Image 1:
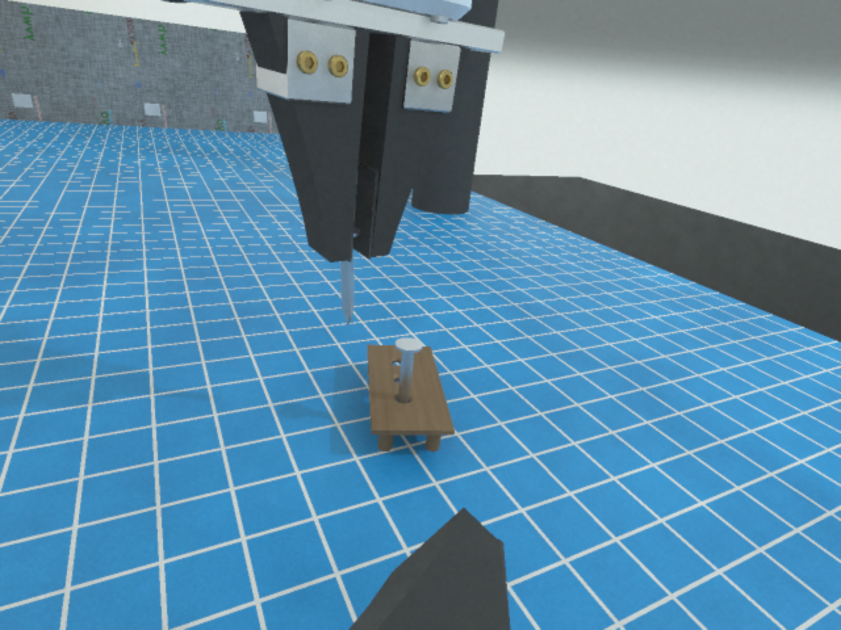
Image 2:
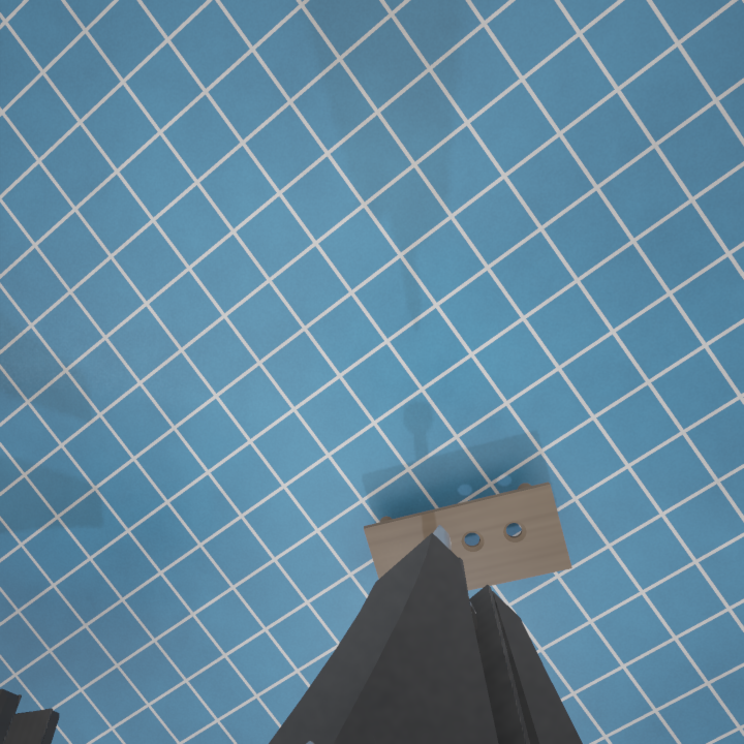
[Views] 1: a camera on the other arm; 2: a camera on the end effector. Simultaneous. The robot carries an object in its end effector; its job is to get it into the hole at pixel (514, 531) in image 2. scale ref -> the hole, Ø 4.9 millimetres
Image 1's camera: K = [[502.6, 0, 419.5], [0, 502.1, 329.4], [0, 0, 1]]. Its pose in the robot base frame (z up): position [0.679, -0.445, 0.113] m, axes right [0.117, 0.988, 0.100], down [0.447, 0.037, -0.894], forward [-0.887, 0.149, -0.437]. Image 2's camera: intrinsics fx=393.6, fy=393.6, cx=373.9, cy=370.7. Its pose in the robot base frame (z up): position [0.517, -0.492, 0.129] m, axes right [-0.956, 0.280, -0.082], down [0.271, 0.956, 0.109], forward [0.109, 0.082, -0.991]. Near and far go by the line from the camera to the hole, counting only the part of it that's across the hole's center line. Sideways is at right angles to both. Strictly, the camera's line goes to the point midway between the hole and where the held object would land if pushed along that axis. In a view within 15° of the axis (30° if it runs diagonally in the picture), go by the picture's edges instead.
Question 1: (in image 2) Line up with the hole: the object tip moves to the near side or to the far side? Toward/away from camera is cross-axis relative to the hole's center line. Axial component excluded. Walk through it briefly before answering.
Image 2: tip at (439, 525), hole at (514, 531)
Image 1: tip at (348, 324), hole at (397, 361)
Let g be the gap along the axis, d the offset away from image 2's camera, and s the offset to the right in image 2
s ≈ -18.4 mm
In image 2 it looks -7.8 mm out along the axis: 0.51 g + 0.85 d + 0.11 s = -7.8
In image 1 it looks 11.1 mm out along the axis: 0.87 g + 0.1 d + 0.49 s = 11.1
Solving: g = 25.7 mm, d = -22.2 mm
Final answer: far side
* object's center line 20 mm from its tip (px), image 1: (347, 270)
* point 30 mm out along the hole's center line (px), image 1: (404, 293)
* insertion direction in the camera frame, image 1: [-0.10, 0.89, 0.44]
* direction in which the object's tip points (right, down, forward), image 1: [-0.05, 0.88, 0.47]
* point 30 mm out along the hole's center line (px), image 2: (550, 598)
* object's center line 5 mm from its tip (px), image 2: (440, 535)
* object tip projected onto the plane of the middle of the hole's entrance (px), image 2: (432, 484)
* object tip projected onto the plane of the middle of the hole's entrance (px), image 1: (345, 387)

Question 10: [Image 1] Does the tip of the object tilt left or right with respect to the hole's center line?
right

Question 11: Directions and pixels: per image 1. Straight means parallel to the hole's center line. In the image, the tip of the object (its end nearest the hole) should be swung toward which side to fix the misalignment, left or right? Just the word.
left

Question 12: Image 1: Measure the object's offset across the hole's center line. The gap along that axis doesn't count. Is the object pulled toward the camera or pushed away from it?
pulled
